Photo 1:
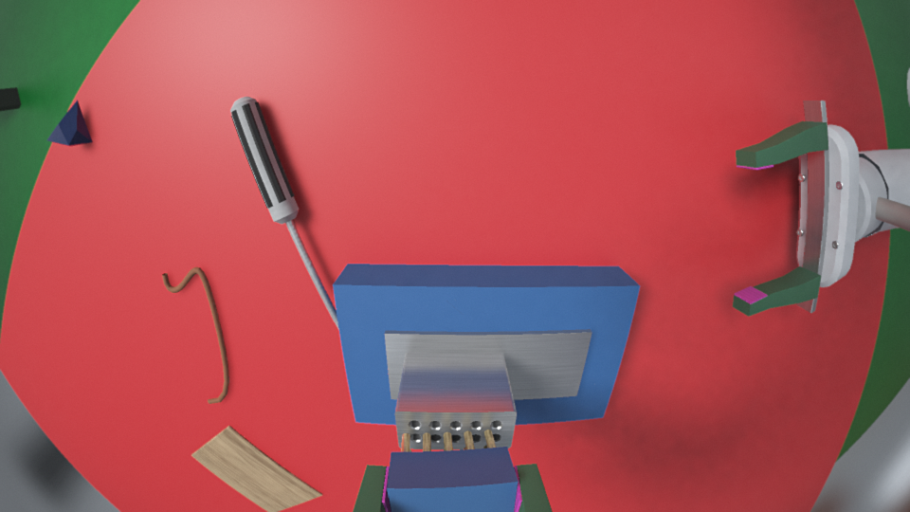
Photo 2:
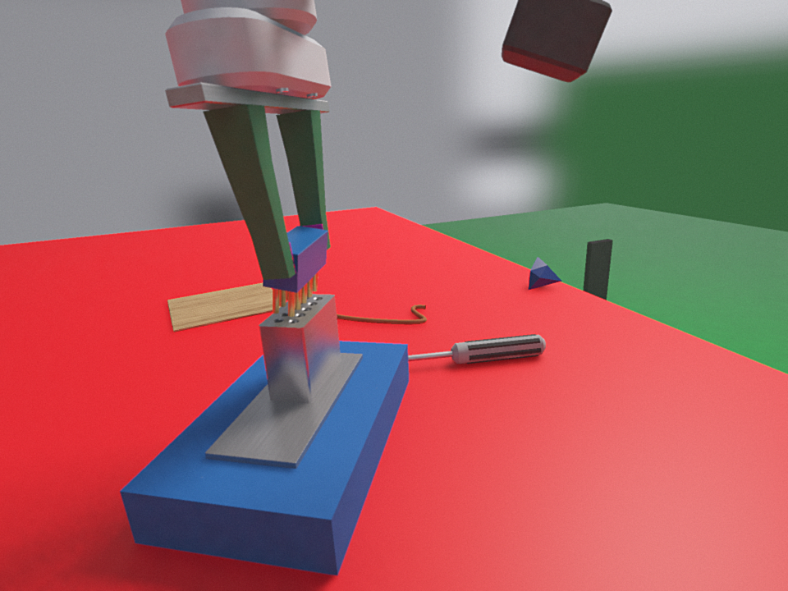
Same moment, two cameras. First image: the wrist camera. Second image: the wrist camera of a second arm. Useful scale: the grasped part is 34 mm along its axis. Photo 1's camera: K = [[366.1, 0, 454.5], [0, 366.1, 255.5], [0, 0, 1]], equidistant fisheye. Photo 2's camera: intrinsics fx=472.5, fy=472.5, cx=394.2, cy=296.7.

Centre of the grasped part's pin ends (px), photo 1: (447, 442)
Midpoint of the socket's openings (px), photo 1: (455, 432)
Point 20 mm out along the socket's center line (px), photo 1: (456, 471)
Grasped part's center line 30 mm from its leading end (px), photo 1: (452, 497)
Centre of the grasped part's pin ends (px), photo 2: (296, 300)
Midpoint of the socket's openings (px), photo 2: (299, 309)
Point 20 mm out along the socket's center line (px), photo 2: (295, 271)
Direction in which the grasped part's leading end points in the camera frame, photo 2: [-0.11, 0.90, 0.42]
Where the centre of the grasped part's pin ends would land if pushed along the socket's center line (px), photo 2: (296, 306)
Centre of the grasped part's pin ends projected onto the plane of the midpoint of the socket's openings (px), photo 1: (447, 436)
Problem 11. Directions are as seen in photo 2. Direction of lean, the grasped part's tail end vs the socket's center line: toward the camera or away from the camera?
Toward
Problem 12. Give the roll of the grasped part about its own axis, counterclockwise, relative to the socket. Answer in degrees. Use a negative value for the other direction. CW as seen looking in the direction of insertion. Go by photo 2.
1
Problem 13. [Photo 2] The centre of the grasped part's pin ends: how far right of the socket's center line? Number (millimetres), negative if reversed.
-1
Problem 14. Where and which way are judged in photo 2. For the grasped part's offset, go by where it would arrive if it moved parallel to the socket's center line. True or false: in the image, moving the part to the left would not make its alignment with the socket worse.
False
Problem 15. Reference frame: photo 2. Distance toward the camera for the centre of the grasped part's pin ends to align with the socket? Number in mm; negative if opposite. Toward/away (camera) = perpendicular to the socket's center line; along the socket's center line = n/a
4
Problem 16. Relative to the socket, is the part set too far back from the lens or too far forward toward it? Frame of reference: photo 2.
Too far back from the lens, 4 mm.
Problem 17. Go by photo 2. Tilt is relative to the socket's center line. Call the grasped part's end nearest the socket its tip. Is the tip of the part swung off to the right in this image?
No.
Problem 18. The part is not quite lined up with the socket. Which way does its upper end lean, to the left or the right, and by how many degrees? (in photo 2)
To the right, 7°
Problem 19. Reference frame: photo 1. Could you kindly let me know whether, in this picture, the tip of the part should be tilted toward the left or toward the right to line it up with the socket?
The tip should be tilted toward the right.
